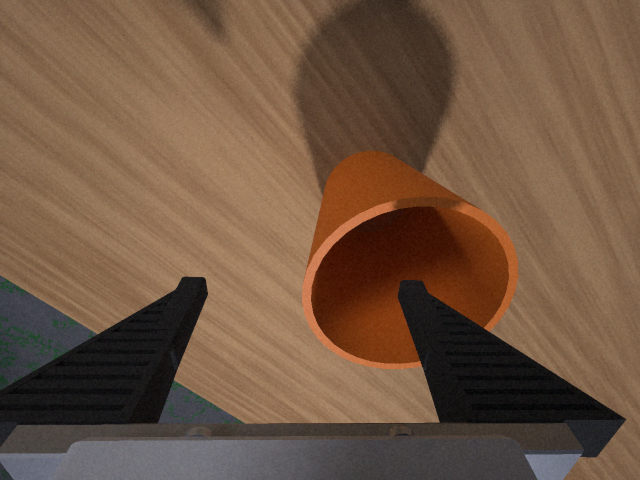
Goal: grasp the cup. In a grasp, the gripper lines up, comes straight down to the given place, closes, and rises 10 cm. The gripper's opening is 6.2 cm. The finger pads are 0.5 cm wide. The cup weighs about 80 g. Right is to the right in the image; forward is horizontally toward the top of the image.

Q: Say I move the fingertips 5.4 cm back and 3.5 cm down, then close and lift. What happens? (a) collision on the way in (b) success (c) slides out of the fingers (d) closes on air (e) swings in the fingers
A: a

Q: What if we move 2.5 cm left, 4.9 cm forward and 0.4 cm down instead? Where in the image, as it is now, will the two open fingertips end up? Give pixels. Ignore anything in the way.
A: (84, 125) and (323, 133)

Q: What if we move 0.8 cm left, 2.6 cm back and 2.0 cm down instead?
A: (212, 307) and (362, 309)
